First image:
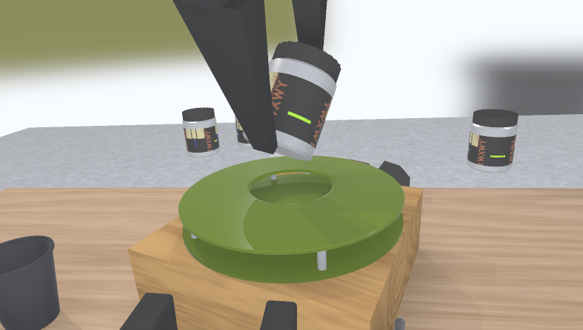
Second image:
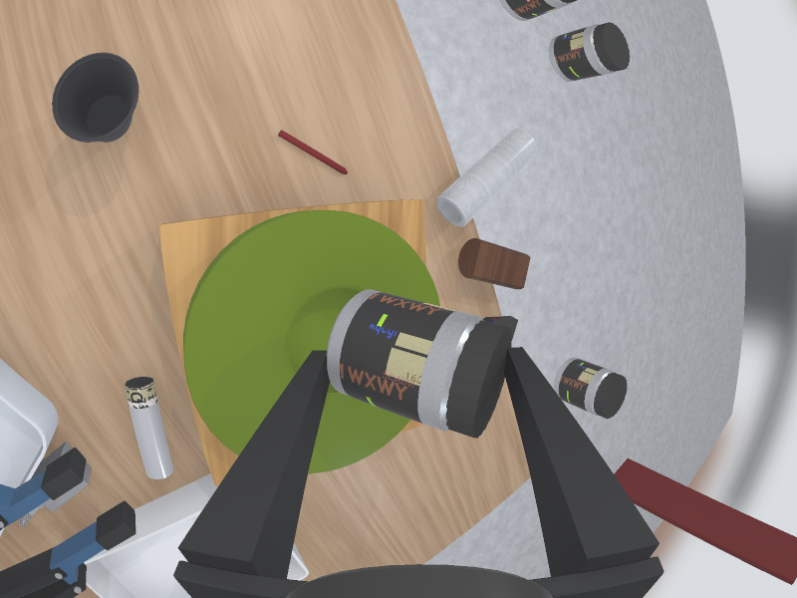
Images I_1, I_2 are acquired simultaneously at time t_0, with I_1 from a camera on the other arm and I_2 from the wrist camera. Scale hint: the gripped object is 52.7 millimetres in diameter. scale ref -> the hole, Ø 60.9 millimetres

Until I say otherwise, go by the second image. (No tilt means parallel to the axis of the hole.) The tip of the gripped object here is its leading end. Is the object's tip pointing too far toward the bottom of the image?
No
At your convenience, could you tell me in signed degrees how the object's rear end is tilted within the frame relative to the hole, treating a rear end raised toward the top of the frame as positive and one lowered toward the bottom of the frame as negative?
-7.2°
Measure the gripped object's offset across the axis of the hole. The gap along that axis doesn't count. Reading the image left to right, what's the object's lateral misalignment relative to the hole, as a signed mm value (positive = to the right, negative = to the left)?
-2 mm
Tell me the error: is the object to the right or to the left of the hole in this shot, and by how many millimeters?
To the left, 2 millimeters
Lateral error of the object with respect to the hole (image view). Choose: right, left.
Left
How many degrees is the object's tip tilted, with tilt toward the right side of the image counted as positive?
-32.4°
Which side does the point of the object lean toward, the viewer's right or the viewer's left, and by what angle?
The viewer's left, 32.4°
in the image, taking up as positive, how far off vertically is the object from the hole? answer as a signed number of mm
+9 mm
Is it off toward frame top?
Yes
